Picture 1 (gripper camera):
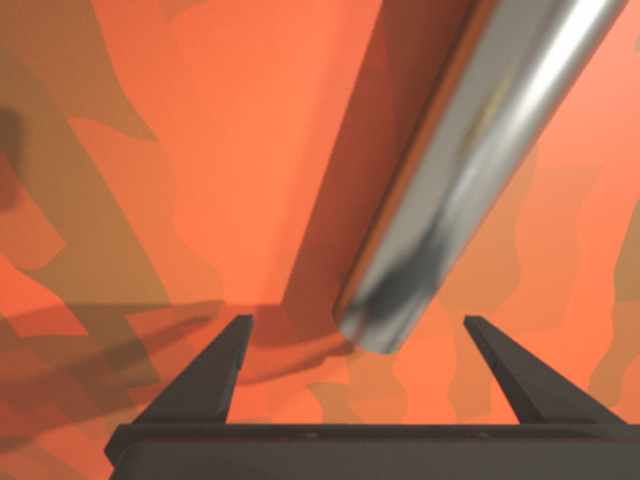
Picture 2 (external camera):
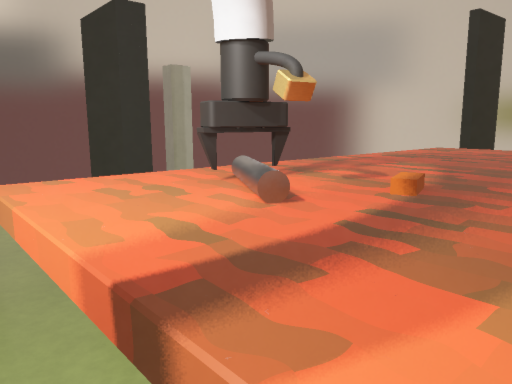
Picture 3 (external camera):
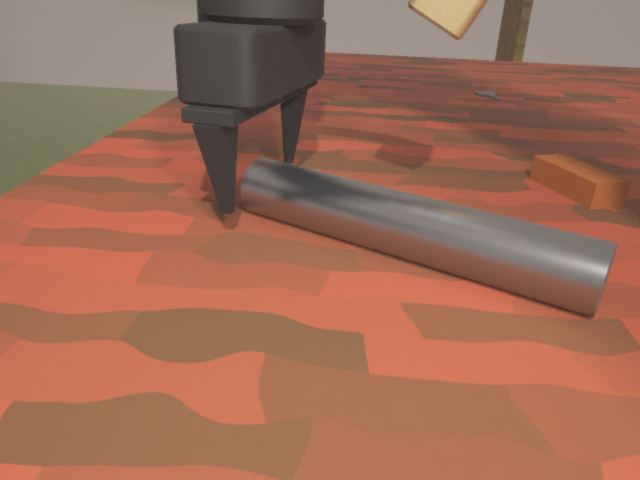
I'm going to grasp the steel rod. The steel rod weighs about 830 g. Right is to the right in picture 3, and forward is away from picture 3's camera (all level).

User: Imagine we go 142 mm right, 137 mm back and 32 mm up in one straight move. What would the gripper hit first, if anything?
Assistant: Nothing
